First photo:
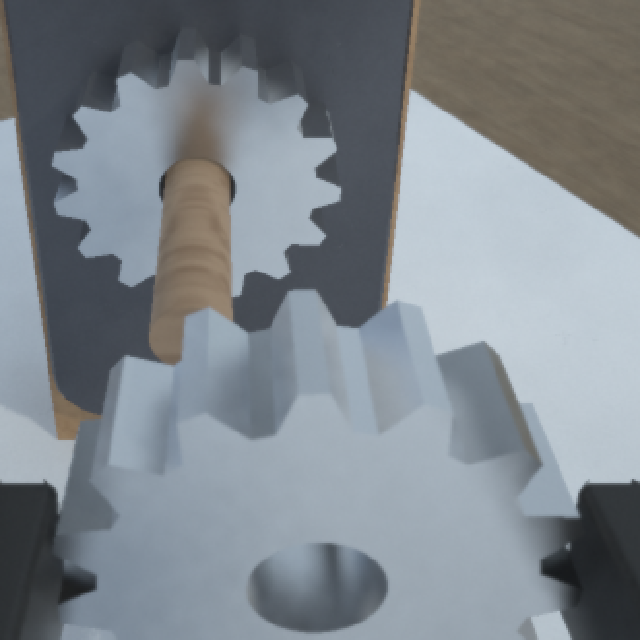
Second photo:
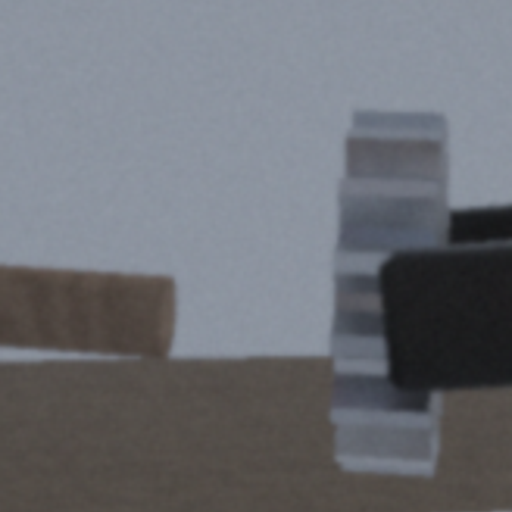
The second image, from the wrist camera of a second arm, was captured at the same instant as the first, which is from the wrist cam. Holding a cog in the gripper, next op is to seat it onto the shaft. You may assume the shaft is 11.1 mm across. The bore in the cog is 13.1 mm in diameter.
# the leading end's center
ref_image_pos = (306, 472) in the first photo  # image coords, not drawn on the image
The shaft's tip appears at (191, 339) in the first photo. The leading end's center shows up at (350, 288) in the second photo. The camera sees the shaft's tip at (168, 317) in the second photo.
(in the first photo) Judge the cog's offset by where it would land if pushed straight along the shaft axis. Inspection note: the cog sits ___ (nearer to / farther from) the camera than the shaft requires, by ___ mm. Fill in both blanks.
Nearer to, 3.4 mm
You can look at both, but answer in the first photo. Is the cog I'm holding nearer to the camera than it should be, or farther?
It's nearer than it should be.
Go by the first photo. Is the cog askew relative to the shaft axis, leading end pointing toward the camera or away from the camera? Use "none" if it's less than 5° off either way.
none
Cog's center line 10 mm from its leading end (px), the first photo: (314, 565)
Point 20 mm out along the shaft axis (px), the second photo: (319, 328)
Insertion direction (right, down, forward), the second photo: [-0.99, -0.05, 0.14]
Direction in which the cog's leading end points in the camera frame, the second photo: [-0.99, -0.03, 0.16]
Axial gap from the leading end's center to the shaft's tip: 22.8 mm
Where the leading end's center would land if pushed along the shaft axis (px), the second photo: (187, 277)
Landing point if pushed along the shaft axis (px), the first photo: (289, 316)
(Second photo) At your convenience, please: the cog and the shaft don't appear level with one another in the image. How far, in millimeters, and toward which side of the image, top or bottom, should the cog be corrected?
Toward the bottom, 5.7 mm
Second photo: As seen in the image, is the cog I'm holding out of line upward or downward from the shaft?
upward
